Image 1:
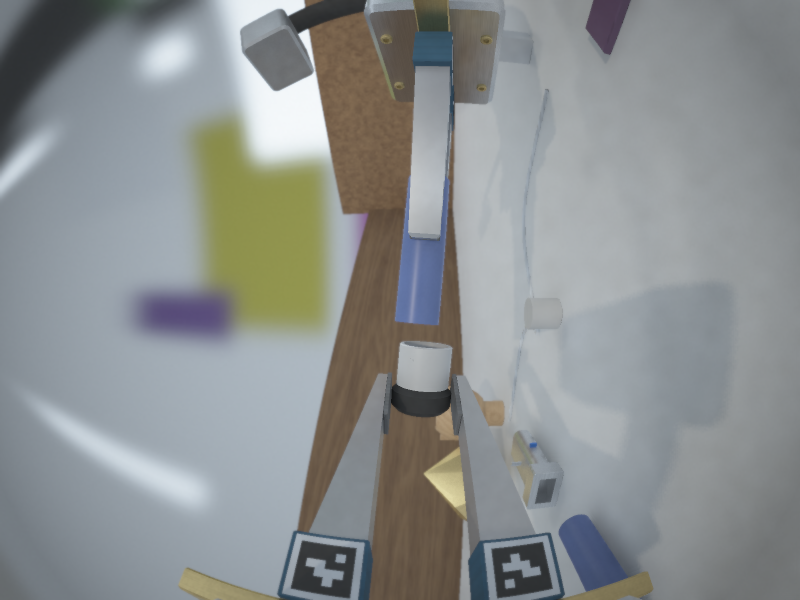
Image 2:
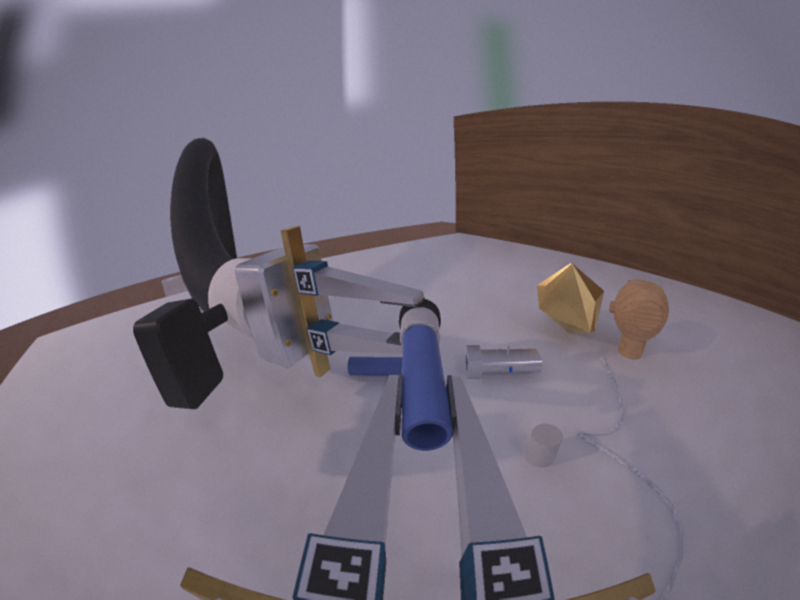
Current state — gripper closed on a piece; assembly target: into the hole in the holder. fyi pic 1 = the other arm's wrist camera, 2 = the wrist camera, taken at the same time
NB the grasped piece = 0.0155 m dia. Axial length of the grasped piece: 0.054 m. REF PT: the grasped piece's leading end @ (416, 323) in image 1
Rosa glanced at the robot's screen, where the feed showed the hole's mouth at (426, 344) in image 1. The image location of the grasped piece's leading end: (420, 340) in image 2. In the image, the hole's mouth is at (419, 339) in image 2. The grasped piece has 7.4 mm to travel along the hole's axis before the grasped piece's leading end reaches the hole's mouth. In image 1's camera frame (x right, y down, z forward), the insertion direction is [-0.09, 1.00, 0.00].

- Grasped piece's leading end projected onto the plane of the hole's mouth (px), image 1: (414, 343)
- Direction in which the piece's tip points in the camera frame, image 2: [0.01, -0.43, 0.90]
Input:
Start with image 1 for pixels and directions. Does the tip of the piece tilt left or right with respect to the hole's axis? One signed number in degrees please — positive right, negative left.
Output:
0
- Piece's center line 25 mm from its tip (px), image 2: (423, 376)
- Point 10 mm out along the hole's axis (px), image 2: (419, 351)
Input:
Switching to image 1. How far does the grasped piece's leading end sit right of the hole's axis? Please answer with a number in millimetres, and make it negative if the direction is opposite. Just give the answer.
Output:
-4.1
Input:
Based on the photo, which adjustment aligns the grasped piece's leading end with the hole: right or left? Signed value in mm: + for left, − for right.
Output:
-4.1
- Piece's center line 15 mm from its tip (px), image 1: (420, 280)
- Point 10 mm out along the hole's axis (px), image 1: (428, 316)
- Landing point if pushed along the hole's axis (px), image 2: (420, 331)
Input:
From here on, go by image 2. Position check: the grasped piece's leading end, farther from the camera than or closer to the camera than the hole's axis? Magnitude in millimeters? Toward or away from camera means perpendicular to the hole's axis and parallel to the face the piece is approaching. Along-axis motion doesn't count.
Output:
4.1 mm closer
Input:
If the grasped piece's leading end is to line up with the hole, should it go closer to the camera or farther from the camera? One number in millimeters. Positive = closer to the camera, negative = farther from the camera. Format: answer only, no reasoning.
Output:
-4.1
